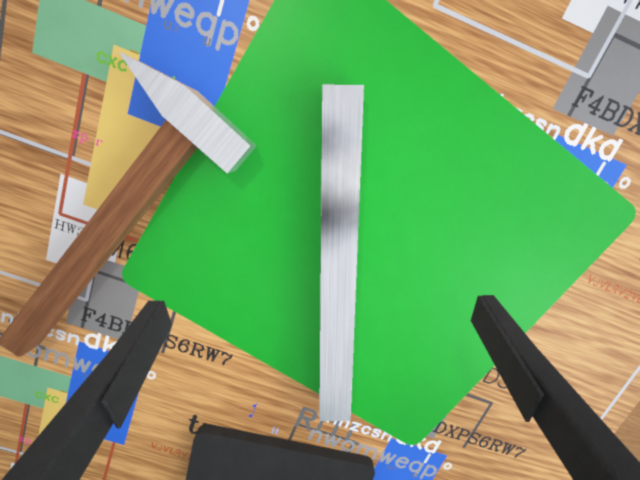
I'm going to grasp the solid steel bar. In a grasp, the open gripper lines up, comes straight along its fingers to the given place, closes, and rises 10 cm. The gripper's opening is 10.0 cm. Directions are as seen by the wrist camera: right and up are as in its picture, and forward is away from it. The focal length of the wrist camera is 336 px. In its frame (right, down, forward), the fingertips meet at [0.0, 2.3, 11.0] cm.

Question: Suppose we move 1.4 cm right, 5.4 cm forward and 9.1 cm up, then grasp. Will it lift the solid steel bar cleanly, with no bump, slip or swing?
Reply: No.

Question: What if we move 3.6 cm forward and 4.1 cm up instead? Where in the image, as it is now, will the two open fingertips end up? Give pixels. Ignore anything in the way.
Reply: [206, 201] and [435, 197]

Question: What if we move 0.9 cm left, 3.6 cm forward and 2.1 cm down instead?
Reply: [185, 343] and [416, 340]

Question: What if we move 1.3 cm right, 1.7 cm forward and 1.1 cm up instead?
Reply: [223, 275] and [488, 271]

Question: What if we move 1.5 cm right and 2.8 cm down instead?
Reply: [213, 399] and [518, 394]

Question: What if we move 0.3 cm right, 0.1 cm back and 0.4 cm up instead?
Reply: [176, 301] and [483, 296]

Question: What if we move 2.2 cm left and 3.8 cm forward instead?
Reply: [157, 294] and [384, 291]

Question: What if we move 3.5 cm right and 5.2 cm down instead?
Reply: [275, 471] and [580, 467]
